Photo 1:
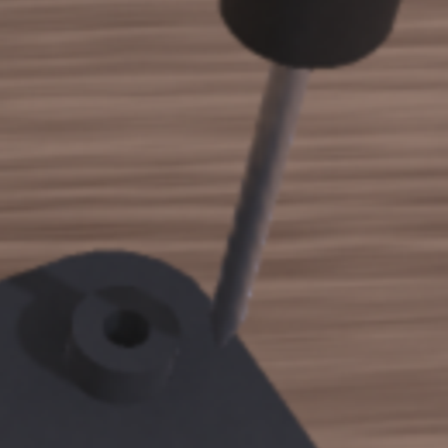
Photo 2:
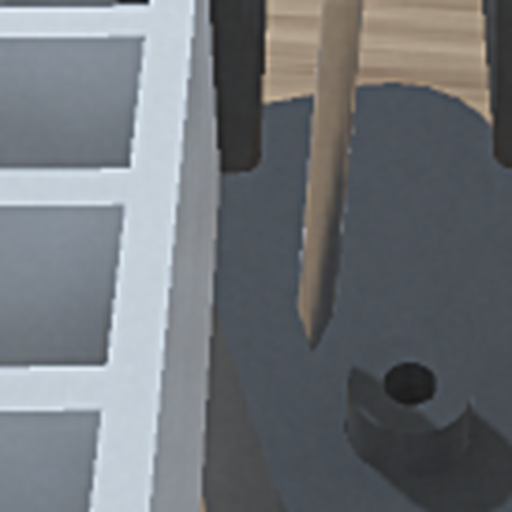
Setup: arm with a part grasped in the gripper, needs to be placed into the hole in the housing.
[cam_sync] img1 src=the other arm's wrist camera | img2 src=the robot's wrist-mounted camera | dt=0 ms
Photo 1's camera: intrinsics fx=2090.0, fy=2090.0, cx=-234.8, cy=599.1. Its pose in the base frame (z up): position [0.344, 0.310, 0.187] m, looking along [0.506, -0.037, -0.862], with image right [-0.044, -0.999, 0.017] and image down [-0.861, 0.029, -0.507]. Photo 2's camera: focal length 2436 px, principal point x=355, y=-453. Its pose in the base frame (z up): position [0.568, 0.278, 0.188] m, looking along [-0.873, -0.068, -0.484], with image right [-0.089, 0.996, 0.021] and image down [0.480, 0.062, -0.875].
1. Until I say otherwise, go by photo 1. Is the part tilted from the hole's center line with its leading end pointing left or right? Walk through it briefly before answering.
Leading end at x=218, y=347
30 mm back along its center line: x=287, y=80
If it were straight, that would be at x=308, y=77
The difference has a component of 19.7 px left
At about 14.97 px/mm, that's 19.7 / 14.97 = 1.3 mm
Its back end leans asin(1.3 / 30) = 2° that way, so its leading end points right
=> Right

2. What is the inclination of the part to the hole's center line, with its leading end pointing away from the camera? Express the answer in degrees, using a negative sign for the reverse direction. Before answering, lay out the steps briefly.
If it were straight, the part would be seen about 39° from end-on
It's seen about 38° from end-on
Its back end leans 39 - 38 = 1° towards the camera, so its leading end points away from the camera
=> 1
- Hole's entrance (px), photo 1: x=126, y=328
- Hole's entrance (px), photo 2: x=410, y=383
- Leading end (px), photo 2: x=312, y=348
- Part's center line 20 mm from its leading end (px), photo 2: x=331, y=136
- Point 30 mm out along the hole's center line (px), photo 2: x=425, y=53
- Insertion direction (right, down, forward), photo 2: [-0.02, 0.87, 0.48]
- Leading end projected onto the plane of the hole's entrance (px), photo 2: x=312, y=349
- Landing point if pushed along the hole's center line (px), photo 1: x=218, y=349

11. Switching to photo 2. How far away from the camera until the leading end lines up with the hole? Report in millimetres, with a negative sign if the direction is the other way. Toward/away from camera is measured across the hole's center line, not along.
-2.8

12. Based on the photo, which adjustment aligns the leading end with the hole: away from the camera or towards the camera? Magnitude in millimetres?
2.8 mm towards
